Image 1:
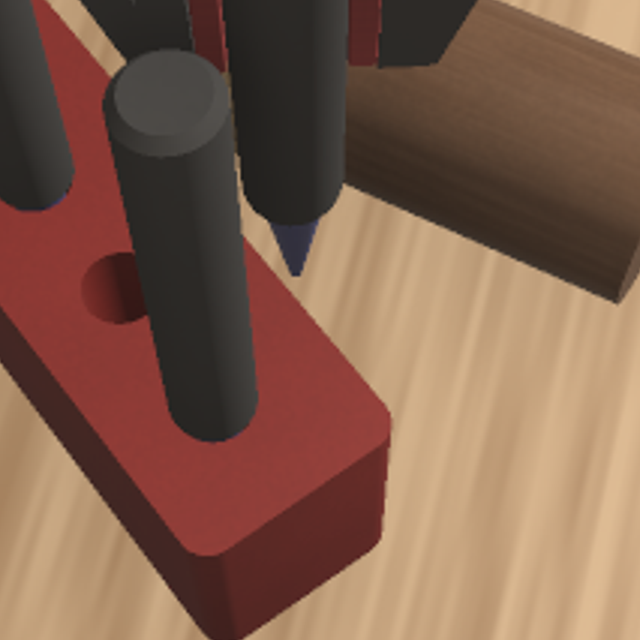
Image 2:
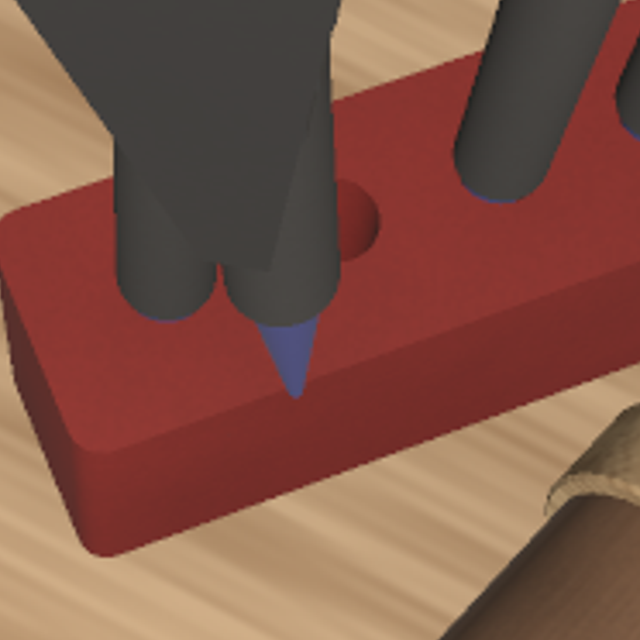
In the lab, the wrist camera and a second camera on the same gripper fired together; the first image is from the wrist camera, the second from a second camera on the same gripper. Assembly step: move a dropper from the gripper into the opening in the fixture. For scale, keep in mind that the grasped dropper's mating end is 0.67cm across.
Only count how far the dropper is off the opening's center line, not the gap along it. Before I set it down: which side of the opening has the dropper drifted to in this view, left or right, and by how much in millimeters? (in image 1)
Right, 17.8 millimeters
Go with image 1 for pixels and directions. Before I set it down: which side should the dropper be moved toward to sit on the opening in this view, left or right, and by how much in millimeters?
Left, 17.8 millimeters
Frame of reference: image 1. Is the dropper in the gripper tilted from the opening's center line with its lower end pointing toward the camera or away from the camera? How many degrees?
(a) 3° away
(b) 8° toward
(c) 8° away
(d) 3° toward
c
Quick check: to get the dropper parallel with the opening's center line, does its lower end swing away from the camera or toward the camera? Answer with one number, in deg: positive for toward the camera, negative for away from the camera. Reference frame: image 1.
+8
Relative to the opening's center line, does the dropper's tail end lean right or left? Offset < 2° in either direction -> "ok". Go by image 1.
ok
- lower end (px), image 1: (295, 270)
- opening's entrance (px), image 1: (121, 287)
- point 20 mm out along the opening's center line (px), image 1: (92, 170)
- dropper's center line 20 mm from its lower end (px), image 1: (292, 177)
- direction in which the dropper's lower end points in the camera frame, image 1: [0.04, 0.17, 0.98]
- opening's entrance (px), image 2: (334, 219)
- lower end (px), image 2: (295, 390)
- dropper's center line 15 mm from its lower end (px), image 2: (285, 305)
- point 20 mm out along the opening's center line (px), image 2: (362, 90)
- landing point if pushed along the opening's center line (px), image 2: (293, 399)
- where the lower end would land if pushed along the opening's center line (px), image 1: (296, 281)
